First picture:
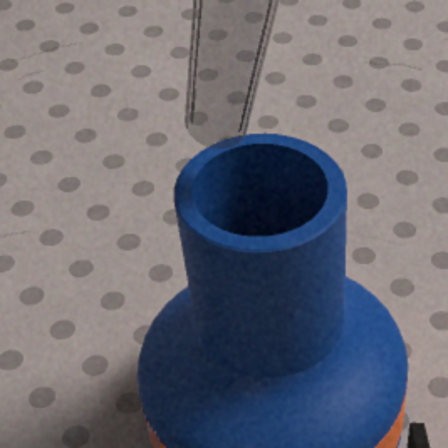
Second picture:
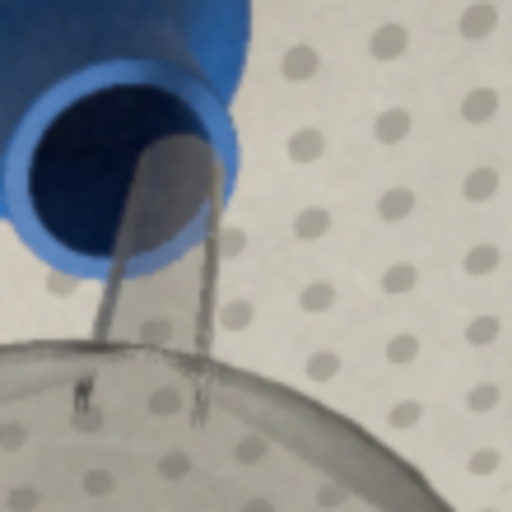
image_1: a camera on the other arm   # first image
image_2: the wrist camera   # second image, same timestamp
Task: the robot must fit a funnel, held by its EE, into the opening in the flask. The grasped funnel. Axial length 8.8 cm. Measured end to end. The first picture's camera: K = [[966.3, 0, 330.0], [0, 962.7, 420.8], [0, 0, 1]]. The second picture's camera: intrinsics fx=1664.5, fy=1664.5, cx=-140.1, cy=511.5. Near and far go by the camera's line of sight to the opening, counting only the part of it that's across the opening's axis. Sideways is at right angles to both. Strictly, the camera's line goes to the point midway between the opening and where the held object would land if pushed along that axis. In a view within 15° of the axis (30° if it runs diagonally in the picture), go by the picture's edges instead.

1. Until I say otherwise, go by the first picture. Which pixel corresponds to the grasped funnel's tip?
(216, 122)

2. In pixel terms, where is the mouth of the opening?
(260, 188)

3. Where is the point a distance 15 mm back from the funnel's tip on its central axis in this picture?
(227, 51)

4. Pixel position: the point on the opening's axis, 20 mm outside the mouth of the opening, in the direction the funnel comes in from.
(252, 80)

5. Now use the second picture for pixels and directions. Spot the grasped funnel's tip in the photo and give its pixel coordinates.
(180, 174)

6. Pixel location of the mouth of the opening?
(120, 174)

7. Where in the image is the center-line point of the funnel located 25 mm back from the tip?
(159, 294)

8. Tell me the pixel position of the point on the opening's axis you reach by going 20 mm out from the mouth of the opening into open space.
(156, 249)

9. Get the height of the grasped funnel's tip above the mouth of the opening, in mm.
11.7 mm

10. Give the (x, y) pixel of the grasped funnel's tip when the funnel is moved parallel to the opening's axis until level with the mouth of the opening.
(158, 134)

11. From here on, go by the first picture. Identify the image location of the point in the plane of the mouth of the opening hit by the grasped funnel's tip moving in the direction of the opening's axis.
(223, 182)

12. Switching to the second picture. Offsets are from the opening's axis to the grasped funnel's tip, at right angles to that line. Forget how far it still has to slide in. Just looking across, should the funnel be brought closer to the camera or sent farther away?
farther away

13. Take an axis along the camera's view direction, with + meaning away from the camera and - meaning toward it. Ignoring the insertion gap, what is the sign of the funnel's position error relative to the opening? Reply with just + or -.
-

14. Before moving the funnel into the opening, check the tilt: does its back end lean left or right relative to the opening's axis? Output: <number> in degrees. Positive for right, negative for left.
-17

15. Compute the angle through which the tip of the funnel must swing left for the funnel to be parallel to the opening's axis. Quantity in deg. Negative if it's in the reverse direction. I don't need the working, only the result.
17

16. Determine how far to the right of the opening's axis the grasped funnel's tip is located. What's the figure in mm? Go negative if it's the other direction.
5.7

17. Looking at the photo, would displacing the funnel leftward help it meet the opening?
Yes
